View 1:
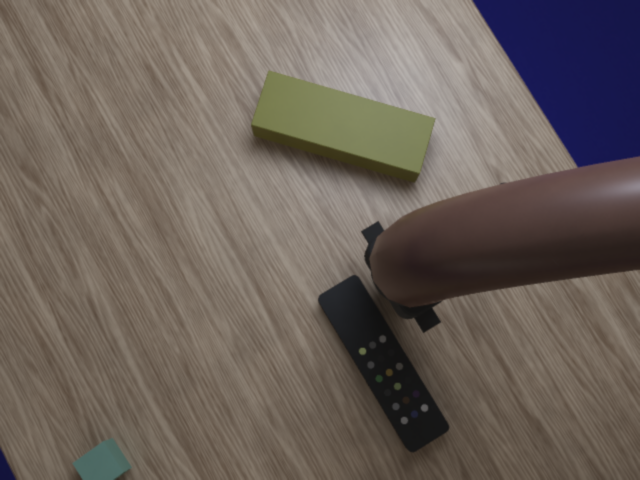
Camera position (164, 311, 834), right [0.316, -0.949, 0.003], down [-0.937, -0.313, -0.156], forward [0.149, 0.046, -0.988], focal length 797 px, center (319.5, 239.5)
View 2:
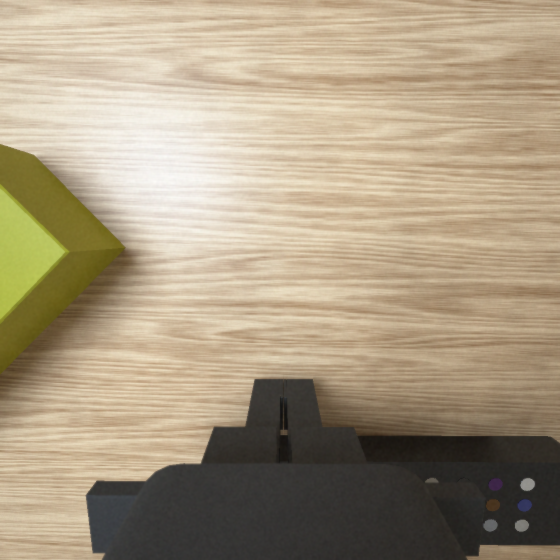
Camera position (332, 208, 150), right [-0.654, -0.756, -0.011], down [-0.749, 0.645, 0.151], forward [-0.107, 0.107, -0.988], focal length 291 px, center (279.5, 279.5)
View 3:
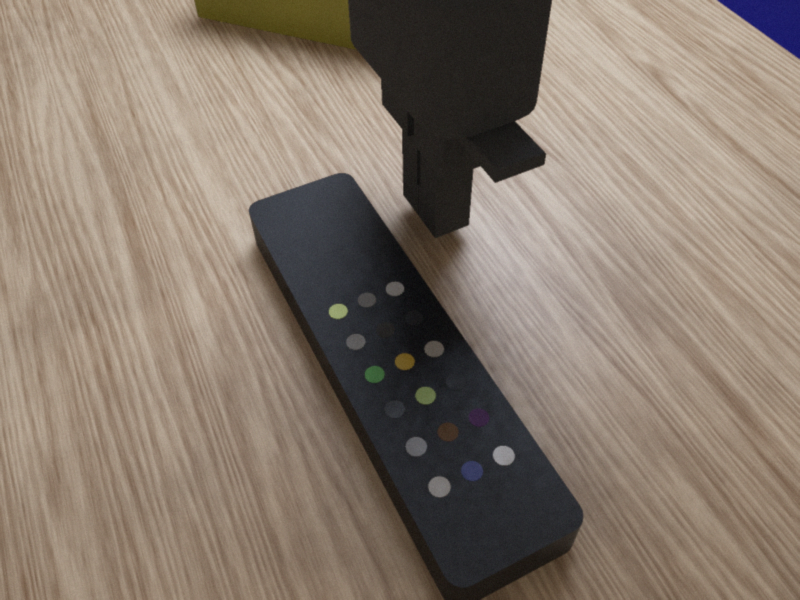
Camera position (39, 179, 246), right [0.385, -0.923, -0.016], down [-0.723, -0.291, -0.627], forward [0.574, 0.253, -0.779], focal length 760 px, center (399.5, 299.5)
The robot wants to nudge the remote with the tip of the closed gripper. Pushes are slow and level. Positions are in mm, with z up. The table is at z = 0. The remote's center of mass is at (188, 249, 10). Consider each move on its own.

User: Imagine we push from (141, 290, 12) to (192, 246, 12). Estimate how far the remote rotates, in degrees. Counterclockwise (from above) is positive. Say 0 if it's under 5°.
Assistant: 0

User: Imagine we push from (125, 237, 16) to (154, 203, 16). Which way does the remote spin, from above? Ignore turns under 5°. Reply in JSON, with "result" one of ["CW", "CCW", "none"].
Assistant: {"result": "CCW"}

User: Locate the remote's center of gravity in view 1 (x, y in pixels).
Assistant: (382, 362)

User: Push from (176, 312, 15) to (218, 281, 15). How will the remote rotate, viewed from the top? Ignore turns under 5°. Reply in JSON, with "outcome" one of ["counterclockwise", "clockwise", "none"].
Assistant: {"outcome": "clockwise"}

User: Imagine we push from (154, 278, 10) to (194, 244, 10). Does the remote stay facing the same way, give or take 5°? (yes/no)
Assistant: yes

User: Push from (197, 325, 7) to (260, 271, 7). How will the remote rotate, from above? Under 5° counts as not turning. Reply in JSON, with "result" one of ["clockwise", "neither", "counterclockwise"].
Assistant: {"result": "clockwise"}

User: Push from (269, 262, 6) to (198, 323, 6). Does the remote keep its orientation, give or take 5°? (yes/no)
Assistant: no

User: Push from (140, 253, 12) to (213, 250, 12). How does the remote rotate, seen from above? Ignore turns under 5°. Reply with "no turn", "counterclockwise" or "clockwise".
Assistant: no turn

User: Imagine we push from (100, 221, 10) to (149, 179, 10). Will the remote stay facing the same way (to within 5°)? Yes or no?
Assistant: No

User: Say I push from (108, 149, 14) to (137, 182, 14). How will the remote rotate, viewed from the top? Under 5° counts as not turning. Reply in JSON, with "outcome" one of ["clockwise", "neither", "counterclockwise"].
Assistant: {"outcome": "neither"}

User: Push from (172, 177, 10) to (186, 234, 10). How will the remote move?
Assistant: It slides, and turns clockwise by about 10° (seen from above).

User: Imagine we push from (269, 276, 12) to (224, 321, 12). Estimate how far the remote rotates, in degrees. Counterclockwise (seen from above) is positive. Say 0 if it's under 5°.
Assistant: 26
